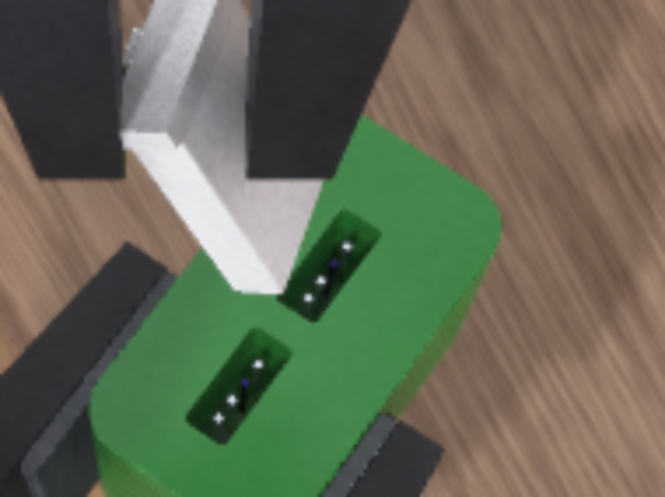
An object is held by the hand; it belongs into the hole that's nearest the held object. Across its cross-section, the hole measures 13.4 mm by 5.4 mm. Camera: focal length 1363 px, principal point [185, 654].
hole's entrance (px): [239, 385]
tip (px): [282, 228]
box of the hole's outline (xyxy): [182, 324, 295, 447]
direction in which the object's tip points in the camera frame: [0.42, 0.31, 0.85]
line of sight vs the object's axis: 41°
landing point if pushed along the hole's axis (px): [264, 360]
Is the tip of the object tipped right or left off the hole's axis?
right
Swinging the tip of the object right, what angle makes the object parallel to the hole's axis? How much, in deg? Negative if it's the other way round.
-26
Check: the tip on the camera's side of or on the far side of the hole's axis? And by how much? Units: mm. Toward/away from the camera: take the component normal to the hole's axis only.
far side, 3.2 mm
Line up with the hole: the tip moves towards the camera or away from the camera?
towards
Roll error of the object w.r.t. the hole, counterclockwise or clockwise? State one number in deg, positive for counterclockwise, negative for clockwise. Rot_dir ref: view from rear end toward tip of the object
+16
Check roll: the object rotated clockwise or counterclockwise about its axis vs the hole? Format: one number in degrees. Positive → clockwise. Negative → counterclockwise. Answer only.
-16
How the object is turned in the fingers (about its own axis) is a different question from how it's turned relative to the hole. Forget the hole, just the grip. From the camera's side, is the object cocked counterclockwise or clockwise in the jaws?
clockwise
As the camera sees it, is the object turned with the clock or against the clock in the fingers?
with
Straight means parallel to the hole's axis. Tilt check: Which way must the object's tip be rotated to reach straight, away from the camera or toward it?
The tip must be rotated 4° away from the camera.
